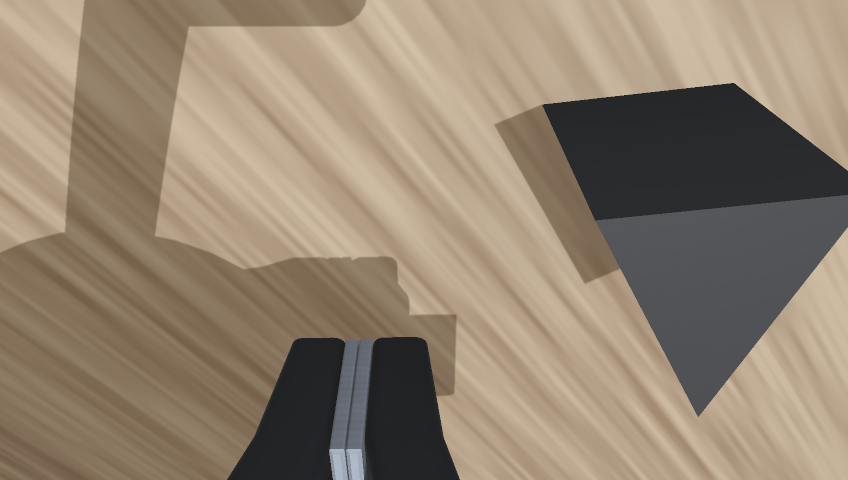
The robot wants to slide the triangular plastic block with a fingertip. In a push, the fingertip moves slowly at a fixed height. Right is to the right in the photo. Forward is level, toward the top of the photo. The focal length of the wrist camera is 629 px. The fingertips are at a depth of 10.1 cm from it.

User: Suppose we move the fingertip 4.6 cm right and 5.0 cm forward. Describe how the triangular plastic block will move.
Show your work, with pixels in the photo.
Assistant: The push goes from [363, 390] to [729, 89].
In the photo, it goes mostly right.
The center of mass is at [668, 211]. Projected to the push's height, it's at [686, 238].
The push's line passes above the center of mass.
Pushing right, above the center of mass, turns it clockwise.
Answer: It slides, and turns clockwise by about 45° (seen from above).

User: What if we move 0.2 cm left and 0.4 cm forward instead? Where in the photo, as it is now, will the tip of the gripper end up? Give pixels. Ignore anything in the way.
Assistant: [350, 372]

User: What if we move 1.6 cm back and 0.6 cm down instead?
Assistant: [370, 430]

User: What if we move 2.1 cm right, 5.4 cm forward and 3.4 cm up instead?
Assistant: [585, 197]

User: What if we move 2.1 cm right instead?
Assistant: [491, 390]
